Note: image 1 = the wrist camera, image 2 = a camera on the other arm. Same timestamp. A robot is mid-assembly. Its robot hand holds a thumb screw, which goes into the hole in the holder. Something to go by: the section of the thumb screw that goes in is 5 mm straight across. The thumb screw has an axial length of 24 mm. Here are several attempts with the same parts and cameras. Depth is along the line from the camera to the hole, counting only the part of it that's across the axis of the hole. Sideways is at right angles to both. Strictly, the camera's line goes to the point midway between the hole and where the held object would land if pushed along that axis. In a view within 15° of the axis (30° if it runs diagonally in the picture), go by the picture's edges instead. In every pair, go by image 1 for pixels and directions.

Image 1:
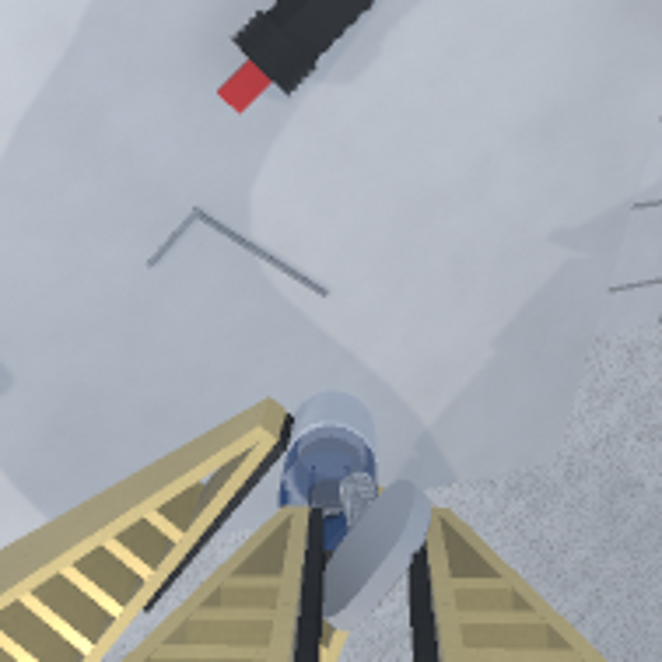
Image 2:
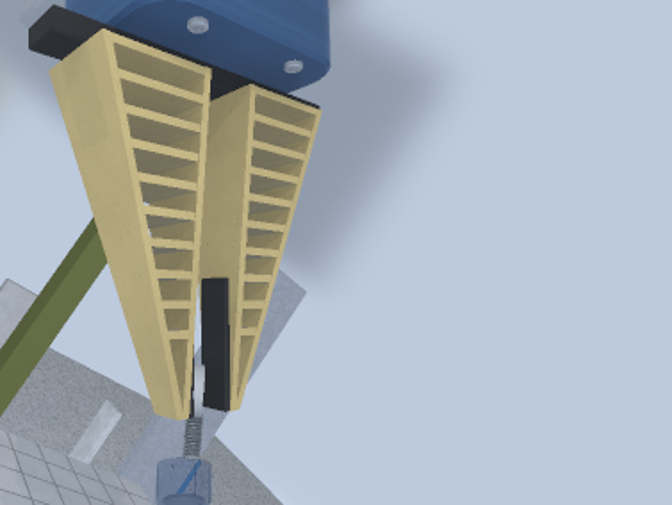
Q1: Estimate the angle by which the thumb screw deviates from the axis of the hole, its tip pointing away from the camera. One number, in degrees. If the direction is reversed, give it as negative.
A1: 0
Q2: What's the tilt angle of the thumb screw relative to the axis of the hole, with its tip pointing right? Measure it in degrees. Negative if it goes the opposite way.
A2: -7
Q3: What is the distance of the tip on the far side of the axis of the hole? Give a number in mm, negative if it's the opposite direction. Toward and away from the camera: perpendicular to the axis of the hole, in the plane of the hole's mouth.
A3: -2.2
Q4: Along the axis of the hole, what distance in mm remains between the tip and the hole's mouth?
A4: 0.7 mm

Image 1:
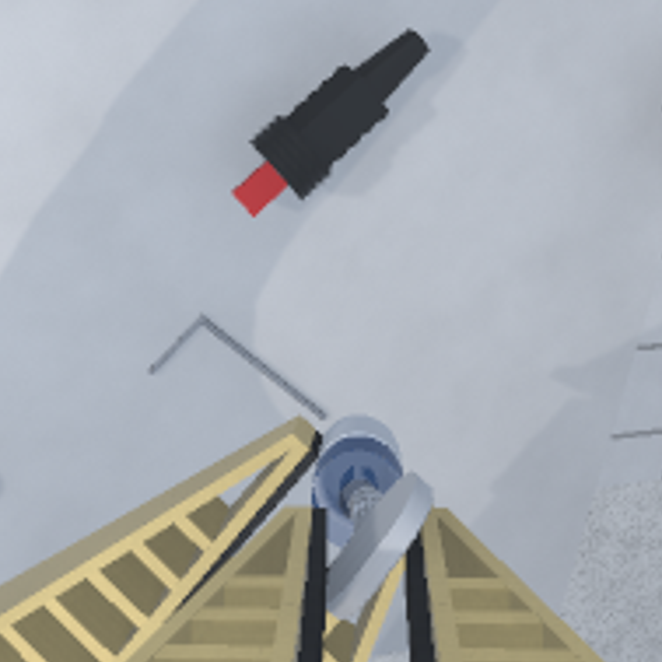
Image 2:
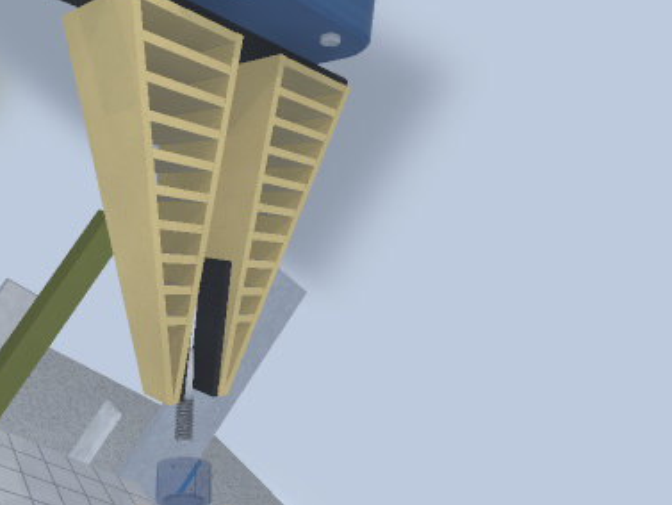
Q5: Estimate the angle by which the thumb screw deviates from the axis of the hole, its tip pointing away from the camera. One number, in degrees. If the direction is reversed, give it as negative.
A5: +1
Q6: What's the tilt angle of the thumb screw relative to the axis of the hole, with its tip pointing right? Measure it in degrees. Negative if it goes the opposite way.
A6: -4
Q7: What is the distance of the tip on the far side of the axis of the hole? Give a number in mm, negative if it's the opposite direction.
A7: -1.3
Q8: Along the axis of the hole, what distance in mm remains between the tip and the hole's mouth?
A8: 5.6 mm

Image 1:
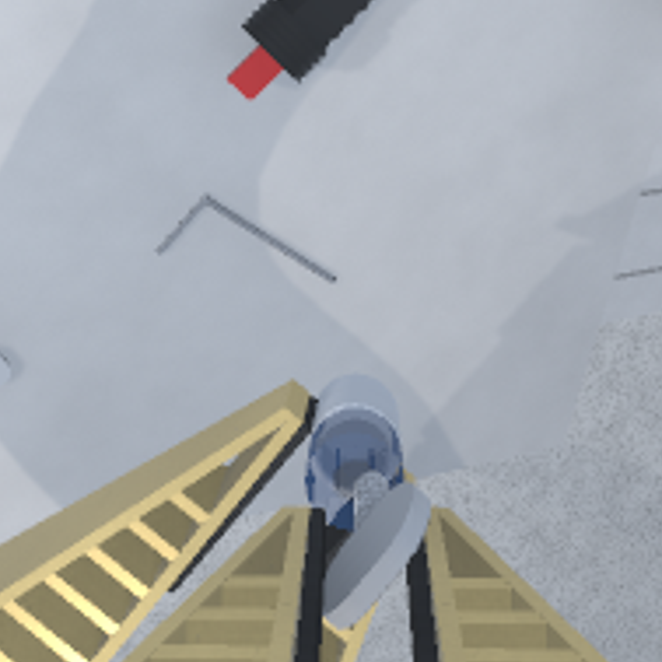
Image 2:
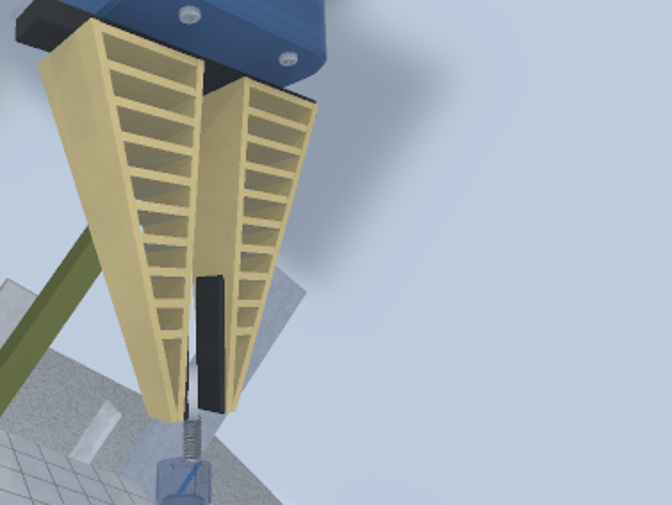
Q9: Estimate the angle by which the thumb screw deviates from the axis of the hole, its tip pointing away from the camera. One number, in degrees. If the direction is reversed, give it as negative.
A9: 0
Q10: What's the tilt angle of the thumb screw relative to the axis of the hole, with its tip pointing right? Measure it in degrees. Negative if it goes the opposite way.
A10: 0
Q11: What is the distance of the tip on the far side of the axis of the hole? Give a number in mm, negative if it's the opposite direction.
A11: +0.3
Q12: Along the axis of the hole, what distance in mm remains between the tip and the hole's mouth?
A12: 0.9 mm

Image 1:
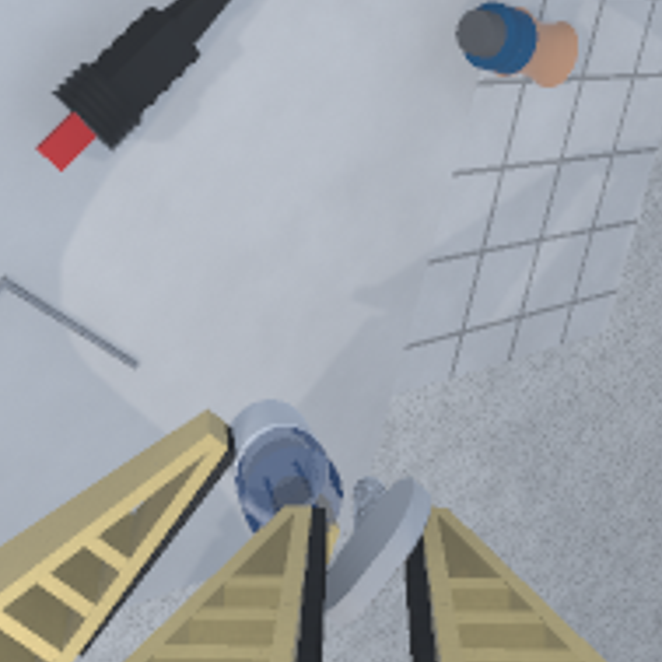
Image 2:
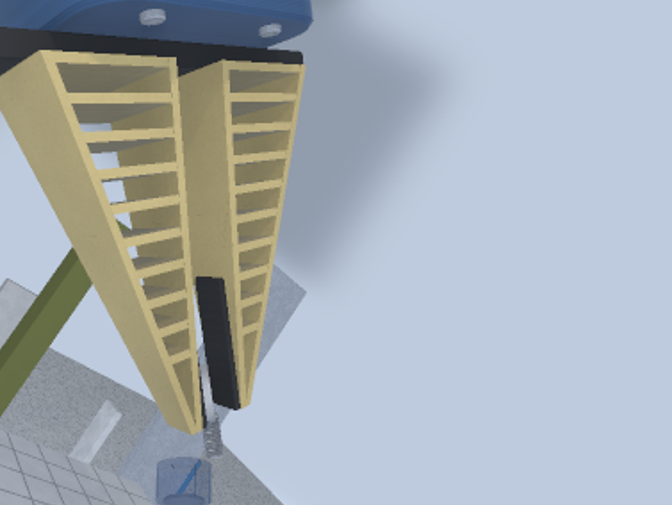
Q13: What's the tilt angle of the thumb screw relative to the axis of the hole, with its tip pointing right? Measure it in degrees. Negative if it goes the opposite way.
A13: +11
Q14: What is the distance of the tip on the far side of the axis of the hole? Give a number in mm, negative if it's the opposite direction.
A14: +5.3
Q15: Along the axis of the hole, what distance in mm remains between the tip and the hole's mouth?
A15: 0.6 mm

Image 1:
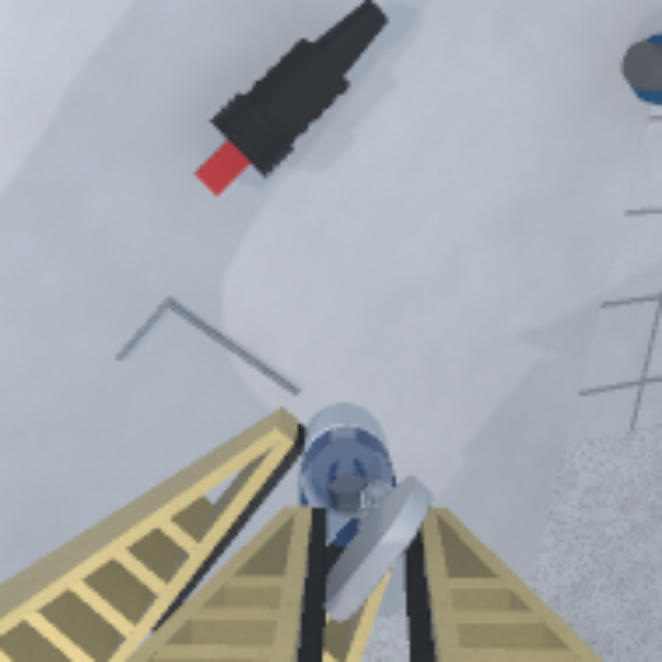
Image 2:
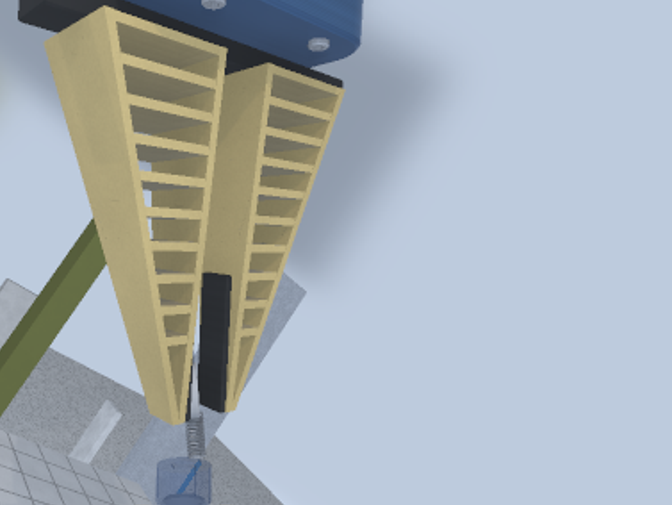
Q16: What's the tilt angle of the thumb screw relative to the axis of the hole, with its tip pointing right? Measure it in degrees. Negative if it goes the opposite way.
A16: +5
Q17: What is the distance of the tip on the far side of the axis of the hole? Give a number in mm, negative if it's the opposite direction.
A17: +0.8
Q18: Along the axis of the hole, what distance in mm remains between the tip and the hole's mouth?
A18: 1.5 mm

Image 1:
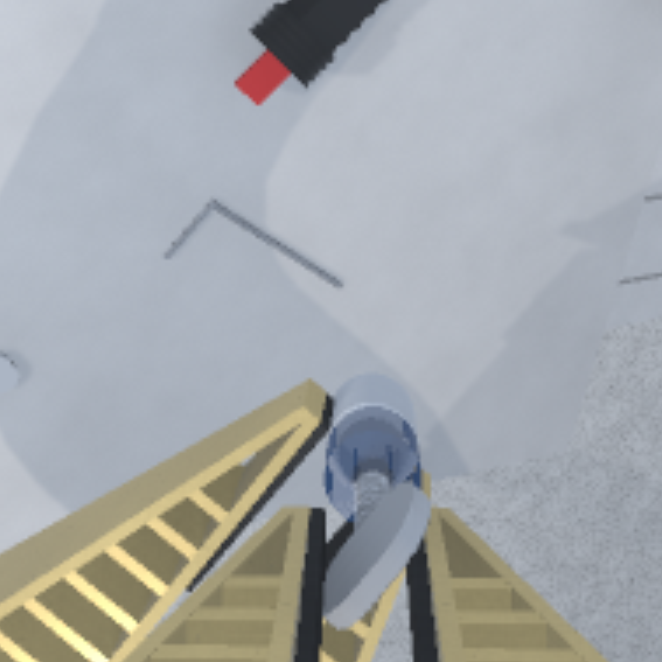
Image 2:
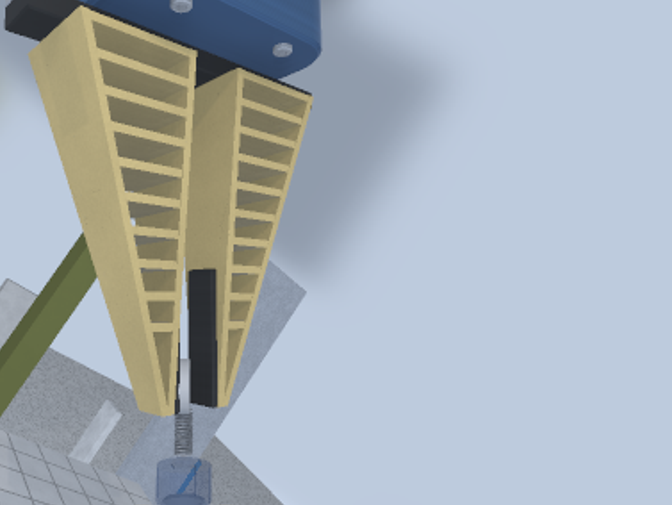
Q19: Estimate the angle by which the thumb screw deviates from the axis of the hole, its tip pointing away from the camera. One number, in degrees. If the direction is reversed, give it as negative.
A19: 0
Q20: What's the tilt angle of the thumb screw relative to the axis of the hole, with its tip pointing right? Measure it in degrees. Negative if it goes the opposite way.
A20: 0
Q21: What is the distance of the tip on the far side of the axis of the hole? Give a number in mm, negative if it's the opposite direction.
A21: -0.1
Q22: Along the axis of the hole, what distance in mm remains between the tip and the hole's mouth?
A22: 2.6 mm
